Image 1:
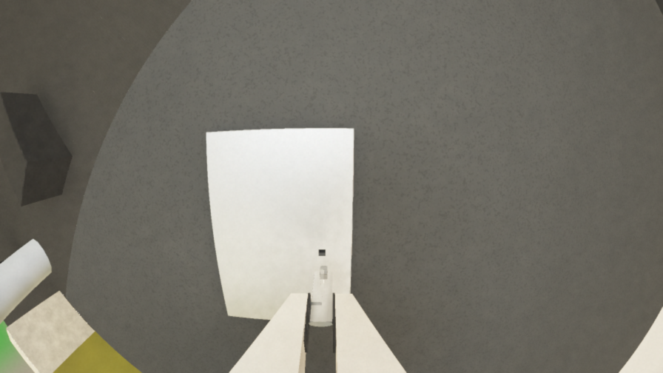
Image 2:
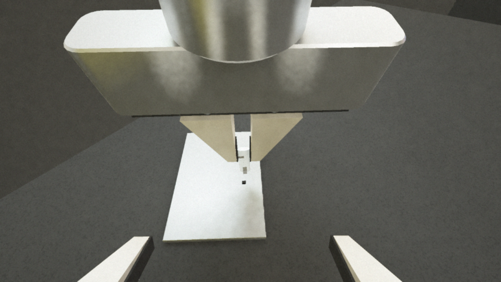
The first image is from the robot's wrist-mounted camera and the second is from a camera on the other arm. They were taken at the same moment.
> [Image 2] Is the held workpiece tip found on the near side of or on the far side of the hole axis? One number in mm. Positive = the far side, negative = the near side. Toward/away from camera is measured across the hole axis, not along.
-0.6
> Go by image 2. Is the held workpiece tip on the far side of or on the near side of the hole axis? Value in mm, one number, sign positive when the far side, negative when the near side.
-0.6
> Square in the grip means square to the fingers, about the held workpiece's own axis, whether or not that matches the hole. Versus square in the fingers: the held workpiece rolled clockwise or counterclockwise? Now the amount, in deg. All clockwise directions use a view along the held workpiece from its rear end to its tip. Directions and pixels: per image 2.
Unclear from this view: somewhere between 25 degrees clockwise and 17 degrees counterclockwise. I'd look again from closer, or from another side.
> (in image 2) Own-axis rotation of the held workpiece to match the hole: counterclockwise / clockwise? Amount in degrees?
Unclear from this view: somewhere between 16 degrees clockwise and 25 degrees counterclockwise. I'd look again from closer, or from another side.
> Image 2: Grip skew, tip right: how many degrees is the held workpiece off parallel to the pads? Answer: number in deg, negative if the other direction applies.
1
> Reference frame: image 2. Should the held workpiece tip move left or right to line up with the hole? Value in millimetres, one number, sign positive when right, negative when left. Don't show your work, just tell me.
-1.3
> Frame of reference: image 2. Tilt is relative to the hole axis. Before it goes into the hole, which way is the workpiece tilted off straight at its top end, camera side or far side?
Camera side
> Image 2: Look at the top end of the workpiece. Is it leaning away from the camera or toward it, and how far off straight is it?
Toward the camera, 7 degrees
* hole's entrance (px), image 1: (322, 252)
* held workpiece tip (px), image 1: (324, 266)
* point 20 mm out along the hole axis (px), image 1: (321, 269)
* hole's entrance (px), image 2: (244, 182)
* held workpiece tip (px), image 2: (245, 173)
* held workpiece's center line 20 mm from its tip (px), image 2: (244, 162)
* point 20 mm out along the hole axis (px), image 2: (243, 170)
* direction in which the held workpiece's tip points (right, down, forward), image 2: [0.02, 0.58, 0.82]
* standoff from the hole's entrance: 16.3 mm
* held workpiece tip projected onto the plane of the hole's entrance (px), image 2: (245, 182)
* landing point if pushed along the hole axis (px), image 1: (324, 253)
